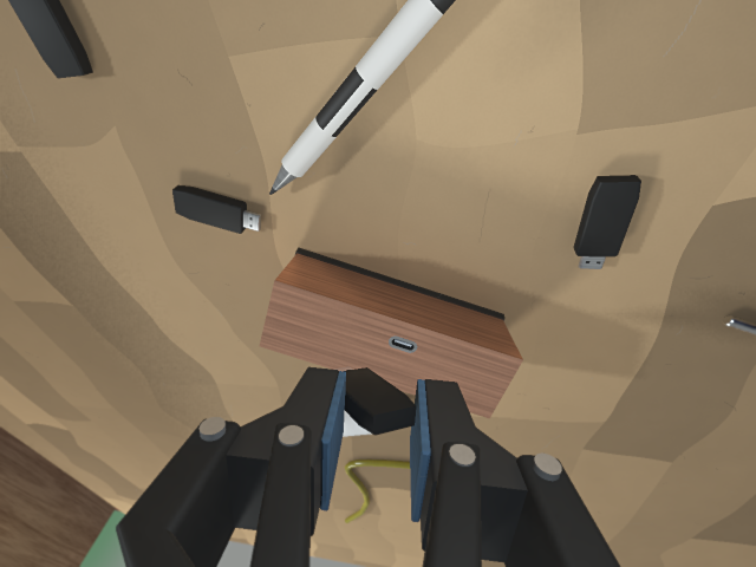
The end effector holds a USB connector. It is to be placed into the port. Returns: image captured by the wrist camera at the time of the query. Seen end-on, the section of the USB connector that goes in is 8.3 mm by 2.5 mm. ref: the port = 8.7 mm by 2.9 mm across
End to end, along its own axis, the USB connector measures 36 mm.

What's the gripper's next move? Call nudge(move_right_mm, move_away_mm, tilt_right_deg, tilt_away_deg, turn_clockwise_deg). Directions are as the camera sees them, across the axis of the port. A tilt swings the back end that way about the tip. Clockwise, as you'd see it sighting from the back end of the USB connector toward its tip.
nudge(20.5, 1.3, -29, 21, 14)
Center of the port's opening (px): (402, 344)
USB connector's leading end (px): (339, 371)
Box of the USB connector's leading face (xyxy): [326, 366, 351, 376]
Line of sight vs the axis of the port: 32°
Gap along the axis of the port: 23 mm
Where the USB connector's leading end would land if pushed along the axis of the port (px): (348, 334)
